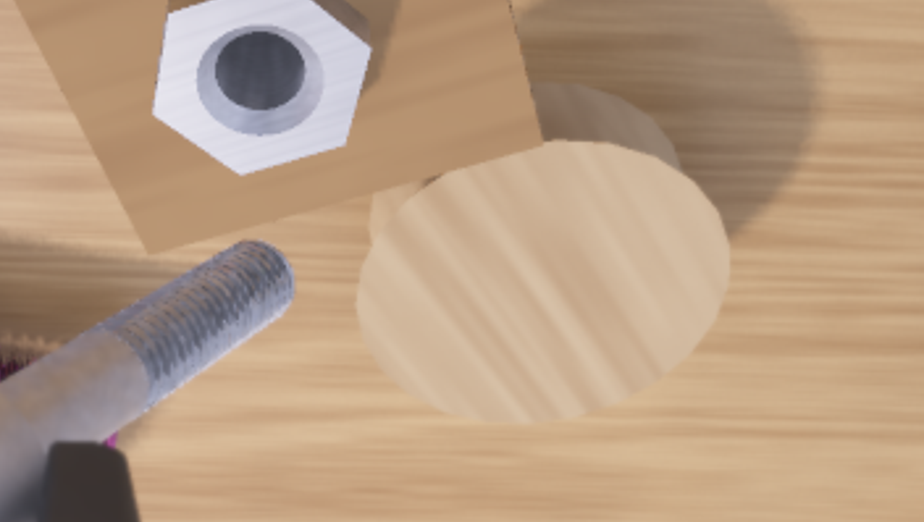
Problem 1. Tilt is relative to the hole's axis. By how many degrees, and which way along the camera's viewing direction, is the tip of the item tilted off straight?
21° away from the camera
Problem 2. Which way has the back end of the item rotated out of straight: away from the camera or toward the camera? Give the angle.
Toward the camera, 21°
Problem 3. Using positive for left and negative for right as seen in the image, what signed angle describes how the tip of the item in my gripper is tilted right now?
-28°
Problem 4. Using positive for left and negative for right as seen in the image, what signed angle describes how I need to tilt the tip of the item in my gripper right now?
28°
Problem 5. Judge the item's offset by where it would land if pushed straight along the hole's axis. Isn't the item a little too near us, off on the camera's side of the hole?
No
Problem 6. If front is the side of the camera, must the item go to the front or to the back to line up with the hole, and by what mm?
To the front, 4.6 mm.
